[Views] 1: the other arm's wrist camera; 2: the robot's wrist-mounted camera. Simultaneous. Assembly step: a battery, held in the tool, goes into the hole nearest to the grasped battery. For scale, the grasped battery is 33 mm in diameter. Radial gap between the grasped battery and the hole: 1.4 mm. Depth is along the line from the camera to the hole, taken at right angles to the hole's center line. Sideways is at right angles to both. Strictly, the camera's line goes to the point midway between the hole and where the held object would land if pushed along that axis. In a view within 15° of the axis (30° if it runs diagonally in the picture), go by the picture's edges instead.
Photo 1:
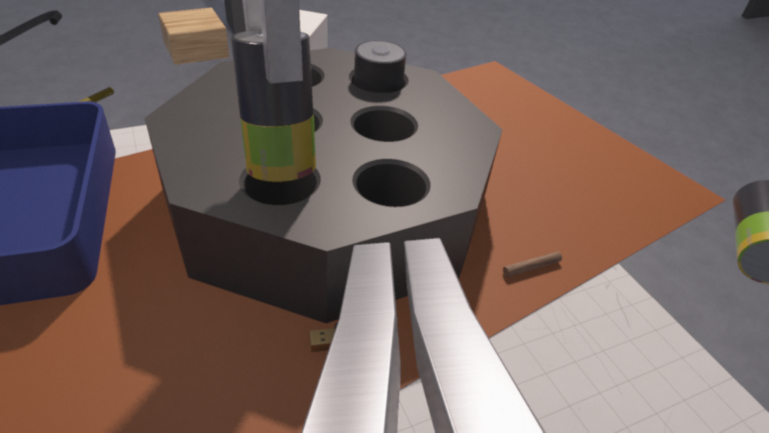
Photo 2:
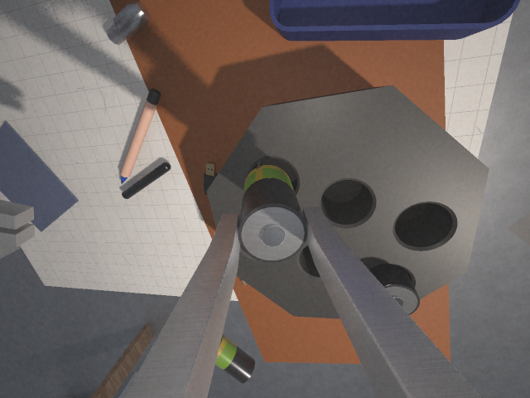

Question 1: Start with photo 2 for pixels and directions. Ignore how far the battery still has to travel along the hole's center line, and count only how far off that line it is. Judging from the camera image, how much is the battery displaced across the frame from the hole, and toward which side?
1.6 mm toward the left
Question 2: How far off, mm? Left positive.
1.6 mm
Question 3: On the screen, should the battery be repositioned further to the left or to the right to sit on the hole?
It should be repositioned further to the right.
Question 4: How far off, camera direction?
1.6 mm too far from the camera.
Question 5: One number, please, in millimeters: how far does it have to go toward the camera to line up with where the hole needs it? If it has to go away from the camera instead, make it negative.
+1.6 mm
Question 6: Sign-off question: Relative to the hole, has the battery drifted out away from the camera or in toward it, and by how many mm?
Out away from the camera, 1.6 mm
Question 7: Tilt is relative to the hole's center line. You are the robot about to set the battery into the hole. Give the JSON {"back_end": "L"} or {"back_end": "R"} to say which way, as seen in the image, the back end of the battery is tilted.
{"back_end": "R"}
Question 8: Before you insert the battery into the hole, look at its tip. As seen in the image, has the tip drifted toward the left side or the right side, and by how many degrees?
The left side, 12 degrees
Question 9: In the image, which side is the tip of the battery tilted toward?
Left
